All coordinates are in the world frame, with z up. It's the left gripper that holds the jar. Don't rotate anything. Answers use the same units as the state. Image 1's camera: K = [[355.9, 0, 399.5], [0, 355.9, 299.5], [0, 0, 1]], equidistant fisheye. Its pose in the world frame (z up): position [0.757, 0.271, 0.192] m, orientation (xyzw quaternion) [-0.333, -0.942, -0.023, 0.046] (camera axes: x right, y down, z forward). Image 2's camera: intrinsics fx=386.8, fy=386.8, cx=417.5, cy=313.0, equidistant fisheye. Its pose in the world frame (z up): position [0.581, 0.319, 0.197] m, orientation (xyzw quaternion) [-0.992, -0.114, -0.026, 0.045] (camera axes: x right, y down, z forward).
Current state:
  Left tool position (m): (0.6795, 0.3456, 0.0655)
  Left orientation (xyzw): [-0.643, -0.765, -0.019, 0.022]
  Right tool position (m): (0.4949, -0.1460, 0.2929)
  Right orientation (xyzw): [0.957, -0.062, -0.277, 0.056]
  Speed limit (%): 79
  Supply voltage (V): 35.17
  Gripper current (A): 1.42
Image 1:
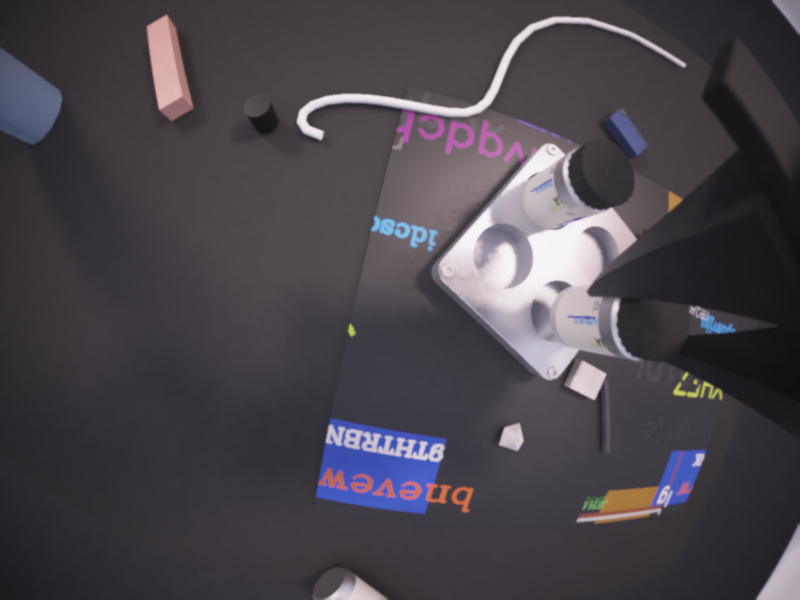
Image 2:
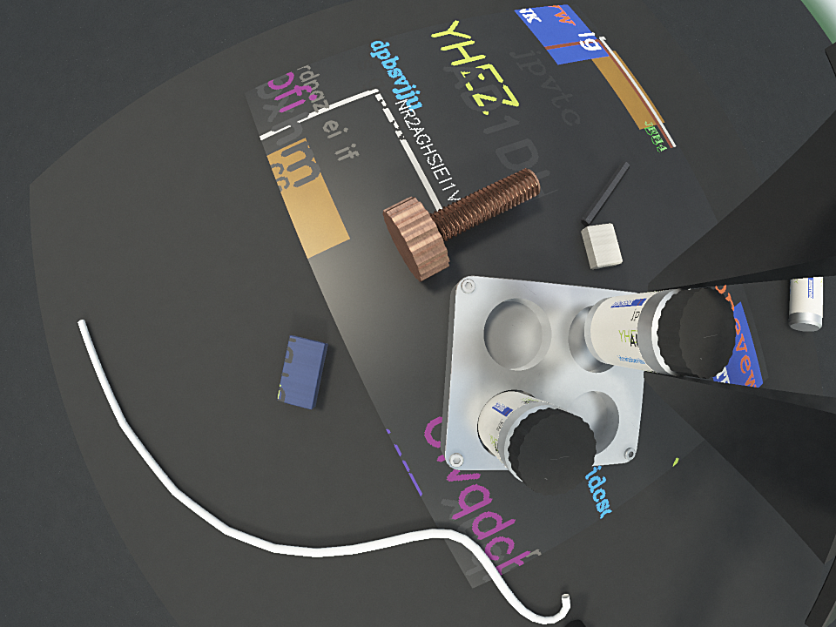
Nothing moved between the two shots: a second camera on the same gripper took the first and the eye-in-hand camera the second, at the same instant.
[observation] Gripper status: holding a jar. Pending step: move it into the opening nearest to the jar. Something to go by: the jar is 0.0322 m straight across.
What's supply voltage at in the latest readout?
35.17 V
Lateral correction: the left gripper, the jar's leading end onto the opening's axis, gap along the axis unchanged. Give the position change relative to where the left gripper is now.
(0.0006, -0.0037, 0.0000)
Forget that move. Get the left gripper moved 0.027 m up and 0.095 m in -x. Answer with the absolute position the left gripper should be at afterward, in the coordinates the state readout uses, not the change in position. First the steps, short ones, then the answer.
Now at (0.6795, 0.3456, 0.0655)
Move by (-0.0950, 0.0000, 0.0270)
x: 0.6795 - 0.0950 = 0.5845
y: 0.3456 + 0.0000 = 0.3456
z: 0.0655 + 0.0270 = 0.0925
Final answer: (0.5845, 0.3456, 0.0925)
